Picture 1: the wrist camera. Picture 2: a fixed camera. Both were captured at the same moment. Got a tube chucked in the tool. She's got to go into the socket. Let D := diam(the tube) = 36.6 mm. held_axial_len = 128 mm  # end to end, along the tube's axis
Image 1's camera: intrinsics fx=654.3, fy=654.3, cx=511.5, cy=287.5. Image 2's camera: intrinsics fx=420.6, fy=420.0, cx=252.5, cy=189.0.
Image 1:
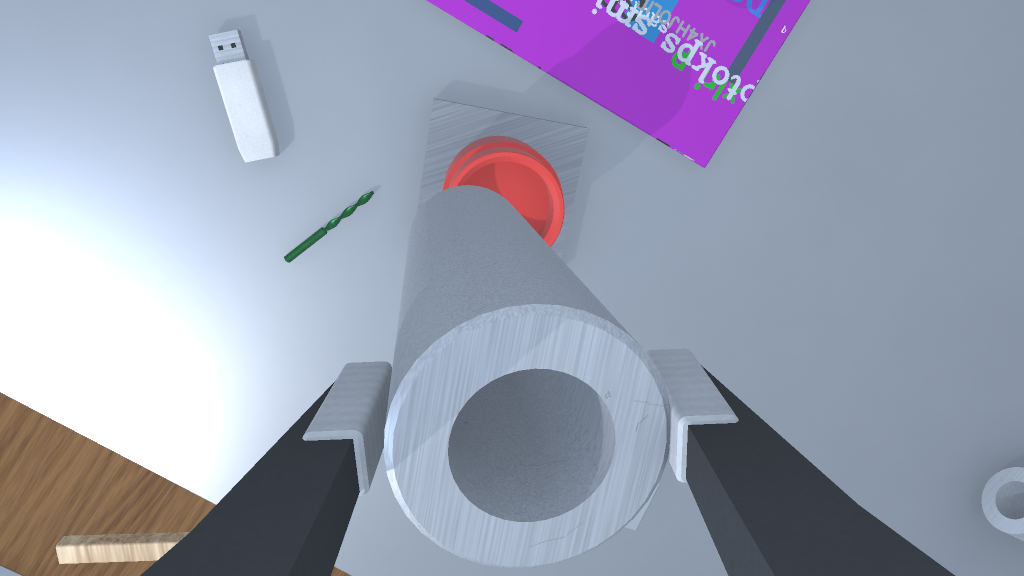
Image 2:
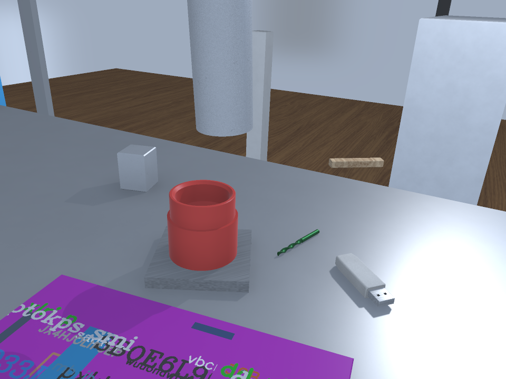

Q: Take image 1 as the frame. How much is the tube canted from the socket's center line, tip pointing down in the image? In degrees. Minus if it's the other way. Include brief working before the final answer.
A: Tip at (467, 244)
50 mm back along its center line: (481, 285)
If it were straight, that would be at (470, 293)
The difference has a component of 7.5 px up in the image
At about 4.01 px/mm, that's 7.5 / 4.01 = 1.9 mm
Its tail end leans asin(1.9 / 50) = 2° that way, so its tip points down in the image
Final answer: 2
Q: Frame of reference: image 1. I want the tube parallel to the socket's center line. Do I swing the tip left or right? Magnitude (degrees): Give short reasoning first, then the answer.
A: Tip at (467, 244)
50 mm back along its center line: (481, 285)
If it were straight, that would be at (470, 293)
The difference has a component of 10.6 px right
At about 4.21 px/mm, that's 10.6 / 4.21 = 2.5 mm
Its tail end leans asin(2.5 / 50) = 3° that way, so its tip points left
Final answer: Right, 3°
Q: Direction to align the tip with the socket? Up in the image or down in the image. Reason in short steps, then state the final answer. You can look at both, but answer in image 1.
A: Tip at (467, 244), socket at (505, 211)
Gap along the axis ≈ 45.4 mm
Pushed straight in, it lands at (466, 216)
Its miss has a component of 3.7 px down in the image
Scale that way ≈ 2.62 px/mm
Offset = 3.7 / 2.62 = 1.4 mm
Final answer: Up
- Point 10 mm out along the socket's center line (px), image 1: (507, 216)
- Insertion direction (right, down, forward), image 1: [-0.08, -0.30, 0.95]
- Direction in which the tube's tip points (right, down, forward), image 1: [-0.13, -0.26, 0.96]
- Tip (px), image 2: (224, 127)
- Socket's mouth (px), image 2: (202, 192)
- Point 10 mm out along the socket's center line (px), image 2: (202, 178)
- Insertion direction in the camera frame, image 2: [-0.04, 0.91, 0.41]
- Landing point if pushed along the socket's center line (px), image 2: (224, 190)
